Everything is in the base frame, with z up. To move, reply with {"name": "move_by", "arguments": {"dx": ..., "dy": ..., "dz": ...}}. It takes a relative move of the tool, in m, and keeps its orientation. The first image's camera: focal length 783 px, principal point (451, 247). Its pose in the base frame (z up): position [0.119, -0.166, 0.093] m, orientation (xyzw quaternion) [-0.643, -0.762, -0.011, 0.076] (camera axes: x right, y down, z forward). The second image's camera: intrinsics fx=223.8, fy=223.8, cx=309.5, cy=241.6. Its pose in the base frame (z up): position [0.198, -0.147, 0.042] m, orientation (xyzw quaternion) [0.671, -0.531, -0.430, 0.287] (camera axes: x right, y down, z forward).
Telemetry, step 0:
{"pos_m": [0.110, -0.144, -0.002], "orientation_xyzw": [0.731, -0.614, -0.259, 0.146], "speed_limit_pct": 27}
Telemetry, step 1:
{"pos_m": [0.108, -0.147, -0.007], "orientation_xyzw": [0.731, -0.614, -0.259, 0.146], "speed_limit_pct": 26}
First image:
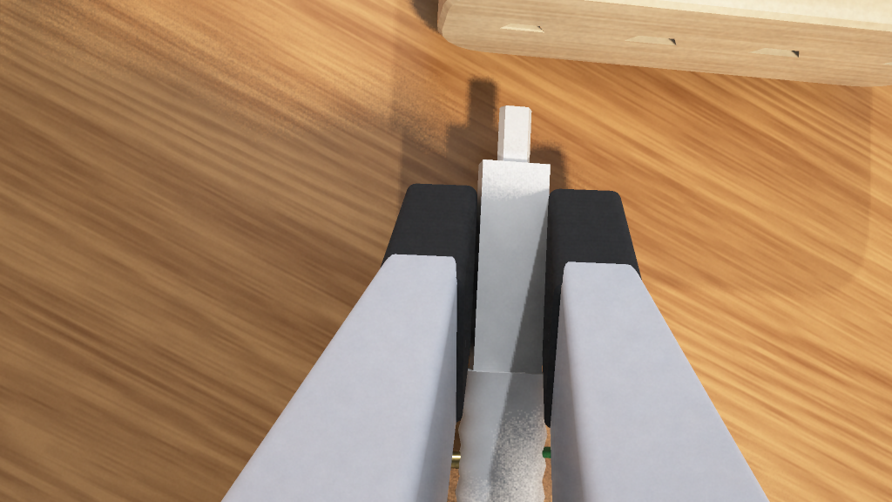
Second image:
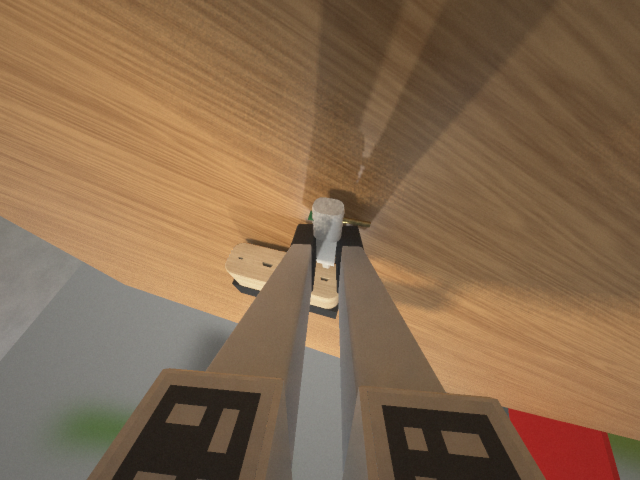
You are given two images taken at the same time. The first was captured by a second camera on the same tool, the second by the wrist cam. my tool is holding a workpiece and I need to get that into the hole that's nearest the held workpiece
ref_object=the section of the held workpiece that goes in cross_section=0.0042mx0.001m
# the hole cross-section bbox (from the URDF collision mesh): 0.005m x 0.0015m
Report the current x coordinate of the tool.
0.108 m
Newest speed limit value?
26%
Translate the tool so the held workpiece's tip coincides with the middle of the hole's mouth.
{"name": "move_by", "arguments": {"dx": -0.009, "dy": -0.001, "dz": 0.003}}
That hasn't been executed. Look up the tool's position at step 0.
[0.110, -0.144, -0.002]
